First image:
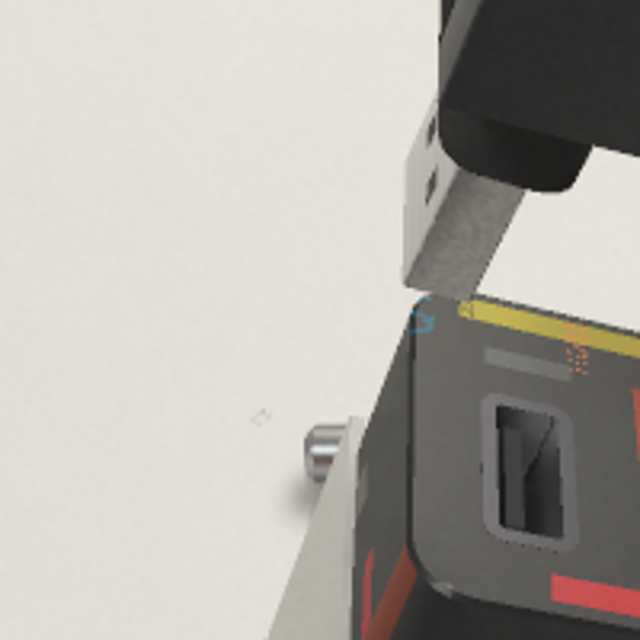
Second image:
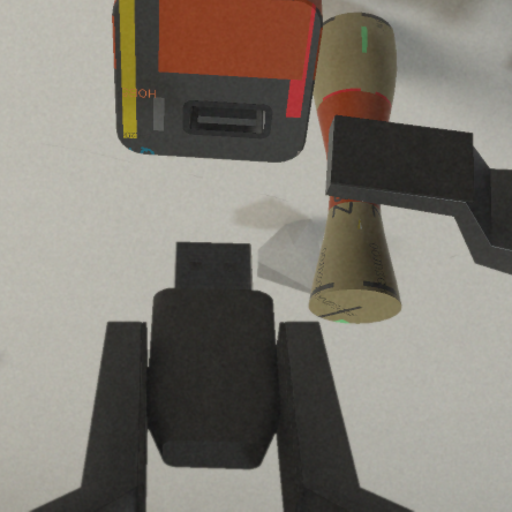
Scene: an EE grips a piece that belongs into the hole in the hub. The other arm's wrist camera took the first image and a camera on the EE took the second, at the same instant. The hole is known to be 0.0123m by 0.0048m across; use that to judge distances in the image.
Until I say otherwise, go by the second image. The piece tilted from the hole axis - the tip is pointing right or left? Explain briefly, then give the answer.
Tip at (212, 251)
30 mm back along its center line: (212, 404)
If it were straight, that would be at (201, 409)
The difference has a component of 10.5 px right
At about 7.34 px/mm, that's 10.5 / 7.34 = 1.4 mm
Its back end leans asin(1.4 / 30) = 3° that way, so its tip points left
Answer: left
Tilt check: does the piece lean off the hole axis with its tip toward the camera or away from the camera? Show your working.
If it were straight, the piece would be seen about 46° from end-on
It's seen about 44° from end-on
Its back end leans 46 - 44 = 2° toward the camera, so its tip points away from the camera
Answer: away
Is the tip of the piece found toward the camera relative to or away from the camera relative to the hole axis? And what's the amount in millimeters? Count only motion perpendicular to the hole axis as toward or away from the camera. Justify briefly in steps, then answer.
The second image: tip at (212, 251), hole at (227, 119)
The first image: tip at (436, 232), hole at (529, 471)
Let g be the gap along the axis, d the offset away from the second image's camera, and s the offset to the right in the second image
s ≈ -0.9 mm
In the second image it looks 21.0 mm out along the axis: 0.62 g + 0.79 d = 21.0
In the first image it looks 11.2 mm out along the axis: 0.74 g - 0.23 d - 0.64 s = 11.2
Solving: g = 18.2 mm, d = 12.3 mm
Answer: away, 12.3 mm
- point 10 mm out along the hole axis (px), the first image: (575, 373)
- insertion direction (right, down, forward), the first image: [-0.36, 0.65, 0.68]
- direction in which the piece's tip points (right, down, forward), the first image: [-0.41, 0.60, 0.69]
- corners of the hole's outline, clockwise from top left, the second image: (190, 105), (265, 110), (263, 133), (189, 128)
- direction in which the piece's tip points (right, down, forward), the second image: [0.04, -0.68, 0.74]
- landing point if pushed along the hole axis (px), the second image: (218, 175)
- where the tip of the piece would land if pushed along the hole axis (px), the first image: (361, 426)
